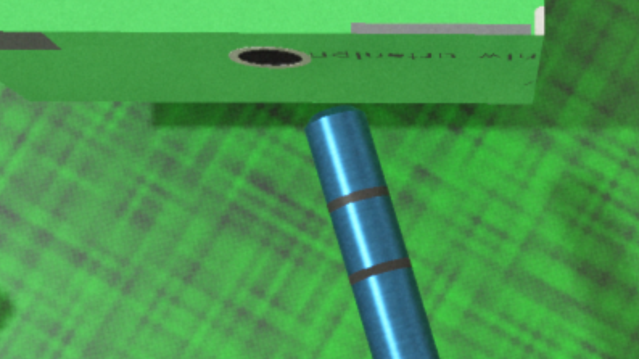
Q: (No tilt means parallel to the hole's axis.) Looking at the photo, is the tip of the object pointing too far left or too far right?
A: It's pointing too far left.

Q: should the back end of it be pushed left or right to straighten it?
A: left

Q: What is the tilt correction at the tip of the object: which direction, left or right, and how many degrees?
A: Right, 17°

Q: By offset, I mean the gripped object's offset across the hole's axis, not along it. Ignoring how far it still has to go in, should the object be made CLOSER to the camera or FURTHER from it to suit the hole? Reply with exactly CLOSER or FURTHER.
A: FURTHER

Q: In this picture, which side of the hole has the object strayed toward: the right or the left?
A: It has strayed toward the right.

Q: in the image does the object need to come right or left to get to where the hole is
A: left
